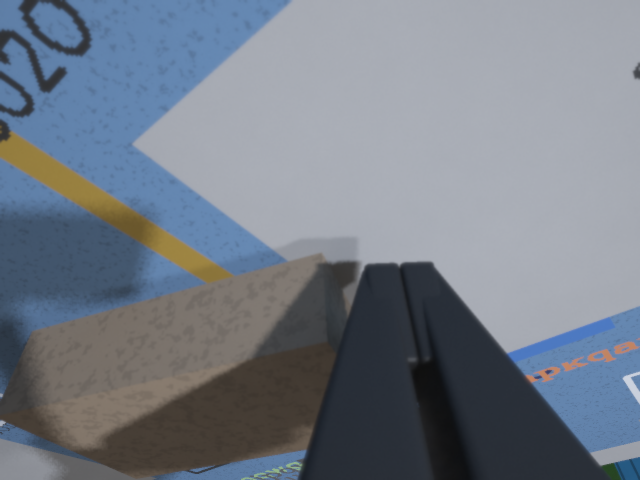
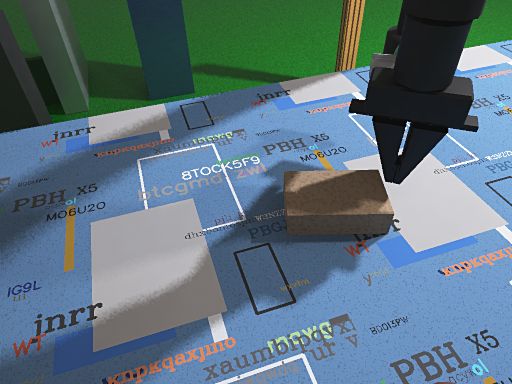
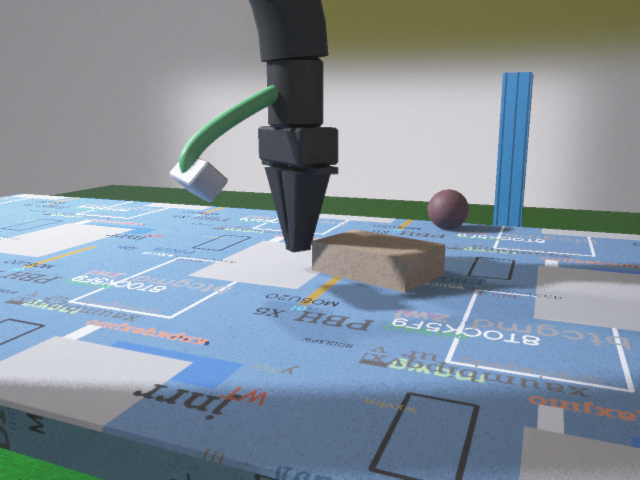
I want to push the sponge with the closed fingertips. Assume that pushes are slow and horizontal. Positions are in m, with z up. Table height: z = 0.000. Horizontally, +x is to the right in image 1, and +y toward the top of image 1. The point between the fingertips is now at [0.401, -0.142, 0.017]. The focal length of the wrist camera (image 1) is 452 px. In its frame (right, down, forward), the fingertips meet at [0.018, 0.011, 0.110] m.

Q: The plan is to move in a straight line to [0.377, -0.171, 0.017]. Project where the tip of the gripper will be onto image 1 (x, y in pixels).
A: [300, 350]

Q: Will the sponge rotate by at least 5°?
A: No.
